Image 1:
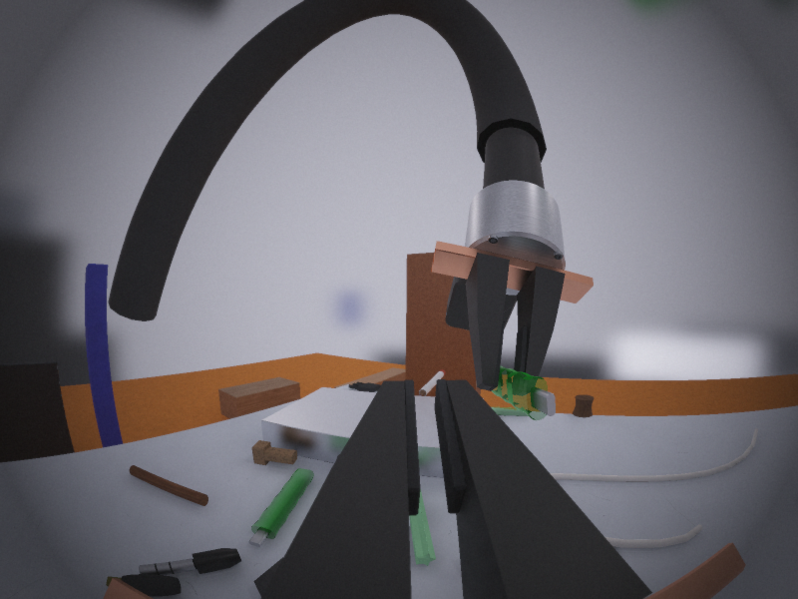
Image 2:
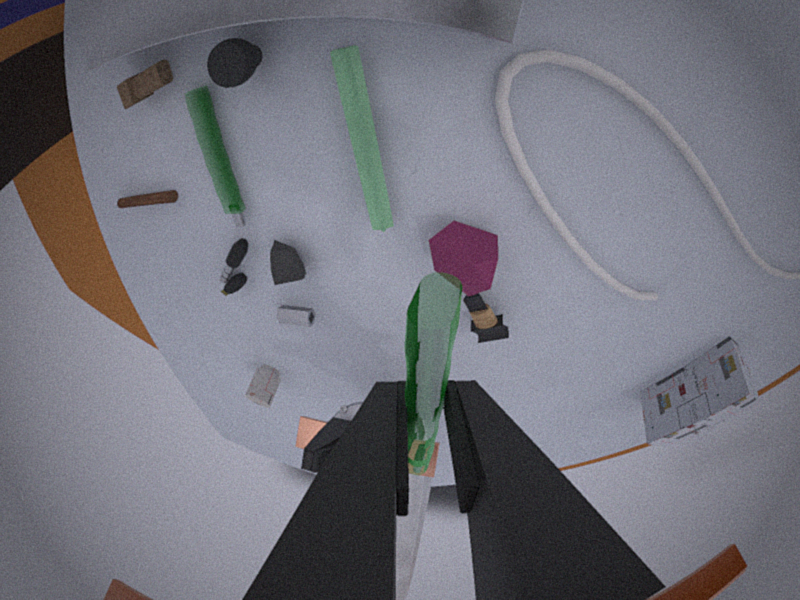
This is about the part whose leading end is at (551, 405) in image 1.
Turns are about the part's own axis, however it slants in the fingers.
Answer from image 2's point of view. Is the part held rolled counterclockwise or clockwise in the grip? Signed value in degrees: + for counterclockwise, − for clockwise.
-19
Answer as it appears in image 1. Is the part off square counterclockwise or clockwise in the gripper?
counterclockwise
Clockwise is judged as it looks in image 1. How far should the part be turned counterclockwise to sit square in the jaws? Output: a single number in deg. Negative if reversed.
-19
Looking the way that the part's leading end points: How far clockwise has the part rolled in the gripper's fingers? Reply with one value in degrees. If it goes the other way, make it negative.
19
